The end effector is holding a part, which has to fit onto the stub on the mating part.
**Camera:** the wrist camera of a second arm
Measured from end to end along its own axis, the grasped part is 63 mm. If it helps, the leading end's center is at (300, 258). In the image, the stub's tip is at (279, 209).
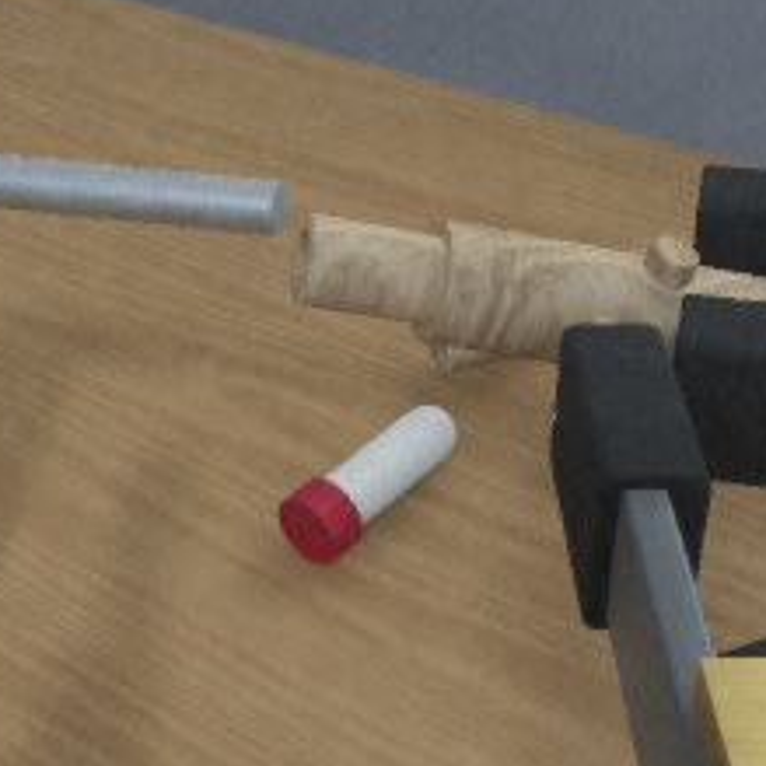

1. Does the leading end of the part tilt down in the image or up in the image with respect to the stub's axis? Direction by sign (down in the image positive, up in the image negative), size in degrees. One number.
-4
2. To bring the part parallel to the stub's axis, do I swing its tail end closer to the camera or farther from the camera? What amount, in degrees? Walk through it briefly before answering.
If it were straight, the part would be seen about 74° from end-on
It's seen about 103° from end-on
Its tail end leans 103 - 74 = 29° farther from the camera, so its leading end points closer to the camera
So: Closer, 29°
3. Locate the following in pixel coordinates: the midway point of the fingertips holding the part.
(684, 311)
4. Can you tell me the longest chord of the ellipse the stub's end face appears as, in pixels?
56 px
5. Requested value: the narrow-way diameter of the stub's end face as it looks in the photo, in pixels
17 px
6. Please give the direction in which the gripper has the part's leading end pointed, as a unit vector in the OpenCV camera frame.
[-0.95, -0.15, -0.26]
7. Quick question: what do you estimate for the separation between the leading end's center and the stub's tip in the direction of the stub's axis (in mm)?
2.5 mm
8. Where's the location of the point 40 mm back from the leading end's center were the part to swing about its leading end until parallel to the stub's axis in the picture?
(668, 297)
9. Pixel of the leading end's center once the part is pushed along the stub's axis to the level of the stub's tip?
(279, 256)
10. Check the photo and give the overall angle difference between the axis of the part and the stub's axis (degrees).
29°
